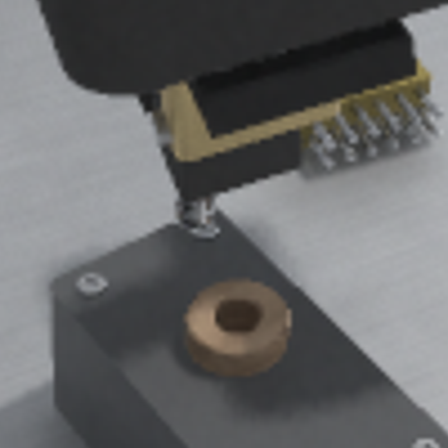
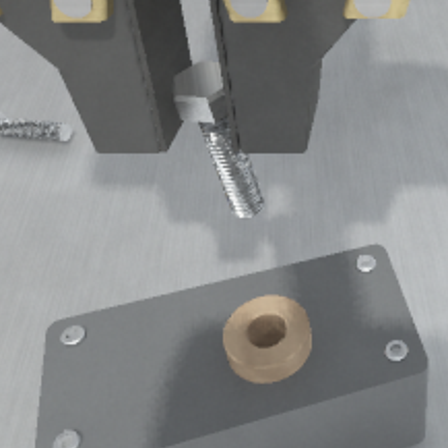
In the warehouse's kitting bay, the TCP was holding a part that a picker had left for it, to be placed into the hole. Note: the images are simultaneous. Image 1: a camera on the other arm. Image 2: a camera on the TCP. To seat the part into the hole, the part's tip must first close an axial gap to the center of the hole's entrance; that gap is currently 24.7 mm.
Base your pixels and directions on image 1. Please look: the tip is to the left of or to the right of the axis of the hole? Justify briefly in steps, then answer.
Tip at (193, 216), hole at (238, 315)
Gap along the axis ≈ 24.7 mm
Pushed straight in, it lands at (190, 332)
Its miss has a component of 47.4 px to the left
Scale that way ≈ 6.33 px/mm
Offset = 47.4 / 6.33 = 7.5 mm
So: left
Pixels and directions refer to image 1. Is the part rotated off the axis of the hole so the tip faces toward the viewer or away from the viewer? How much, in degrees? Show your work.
Tip at (193, 216)
10 mm back along its center line: (200, 168)
If it were straight, that would be at (194, 166)
The difference has a component of 2.2 px toward the viewer
At about 4.53 px/mm, that's 2.2 / 4.53 = 0.5 mm
Its top leans asin(0.5 / 10) = 3° that way, so its tip points away from the viewer
So: away, 3 deg
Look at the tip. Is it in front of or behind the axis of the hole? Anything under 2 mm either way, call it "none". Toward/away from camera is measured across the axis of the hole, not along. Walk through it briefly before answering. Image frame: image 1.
Image 1: tip at (193, 216), hole at (238, 315)
Image 2: tip at (248, 206), hole at (266, 329)
Let g be the gap along the axis, d the offset away from image 1's camera, and s the offset to the right in image 1
s ≈ -7.5 mm
In image 1 it looks 14.3 mm out along the axis: 0.69 g + 0.72 d + 0.01 s = 14.3
In image 2 it looks 21.2 mm out along the axis: 0.59 g - 0.5 d - 0.64 s = 21.2
Solving: g = 24.7 mm, d = -3.7 mm
So: in front
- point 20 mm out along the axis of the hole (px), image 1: (242, 223)
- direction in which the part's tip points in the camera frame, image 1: [-0.20, 0.81, 0.55]
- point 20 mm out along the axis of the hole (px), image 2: (250, 260)
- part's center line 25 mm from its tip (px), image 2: (210, 97)
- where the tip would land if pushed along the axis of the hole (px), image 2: (266, 293)
